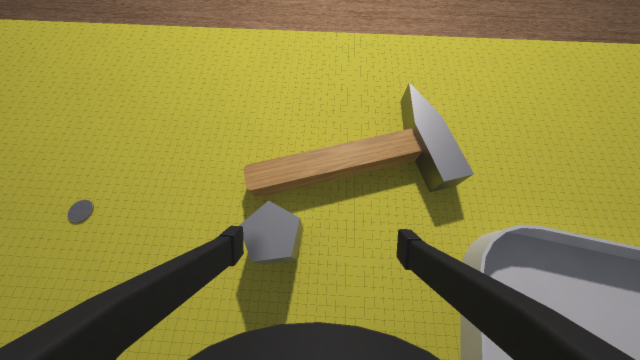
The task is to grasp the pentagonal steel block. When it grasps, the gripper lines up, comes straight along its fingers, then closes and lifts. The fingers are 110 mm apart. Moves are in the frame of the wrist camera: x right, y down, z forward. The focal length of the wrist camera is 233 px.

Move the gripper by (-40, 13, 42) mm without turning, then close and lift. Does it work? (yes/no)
yes

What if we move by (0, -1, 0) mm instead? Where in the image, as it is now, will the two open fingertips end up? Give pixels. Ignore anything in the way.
(243, 239) and (397, 242)

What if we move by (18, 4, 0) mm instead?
(268, 246) and (421, 249)

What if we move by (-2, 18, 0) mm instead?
(241, 265) and (394, 268)

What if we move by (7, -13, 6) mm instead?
(255, 220) and (403, 223)

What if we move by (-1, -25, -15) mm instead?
(234, 208) and (402, 212)

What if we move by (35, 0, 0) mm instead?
(292, 240) and (446, 243)

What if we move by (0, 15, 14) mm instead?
(249, 254) and (391, 257)

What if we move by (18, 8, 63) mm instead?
(282, 232) and (393, 234)
